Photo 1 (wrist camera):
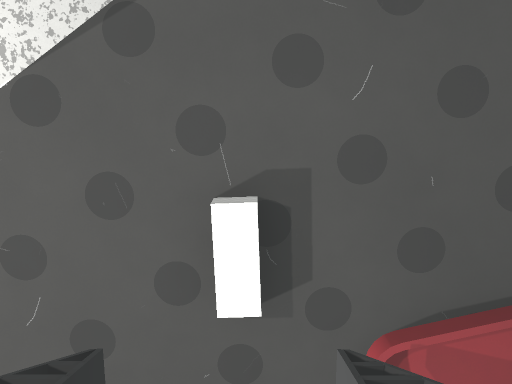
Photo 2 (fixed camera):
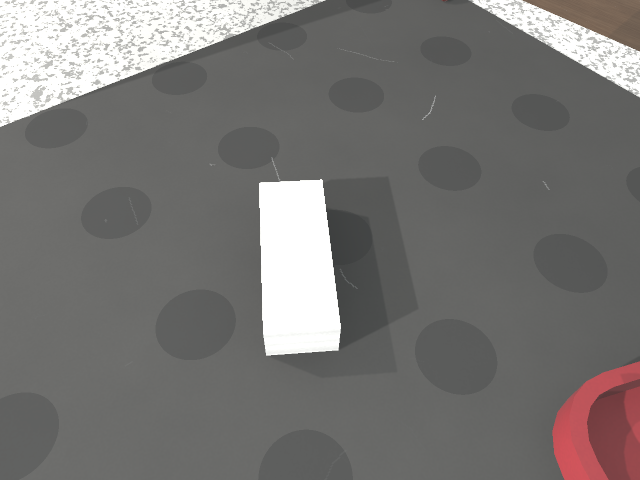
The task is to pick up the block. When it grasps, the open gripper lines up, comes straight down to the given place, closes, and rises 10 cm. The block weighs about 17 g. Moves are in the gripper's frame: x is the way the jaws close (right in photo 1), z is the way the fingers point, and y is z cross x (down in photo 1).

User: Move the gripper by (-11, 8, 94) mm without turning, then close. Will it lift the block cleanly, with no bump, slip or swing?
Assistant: Yes.

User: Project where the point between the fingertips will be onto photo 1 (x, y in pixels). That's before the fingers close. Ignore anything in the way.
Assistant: (214, 269)

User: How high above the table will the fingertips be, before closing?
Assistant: 8 mm

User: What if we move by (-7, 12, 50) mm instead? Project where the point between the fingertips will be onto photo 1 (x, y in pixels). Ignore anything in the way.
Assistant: (215, 319)

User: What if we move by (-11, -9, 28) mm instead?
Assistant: (193, 292)
